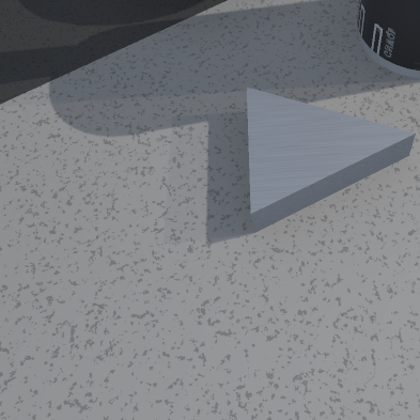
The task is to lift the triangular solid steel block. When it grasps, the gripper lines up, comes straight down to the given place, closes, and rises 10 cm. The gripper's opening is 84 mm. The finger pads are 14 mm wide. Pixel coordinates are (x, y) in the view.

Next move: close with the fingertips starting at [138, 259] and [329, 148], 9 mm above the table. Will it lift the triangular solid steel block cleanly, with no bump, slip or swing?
No
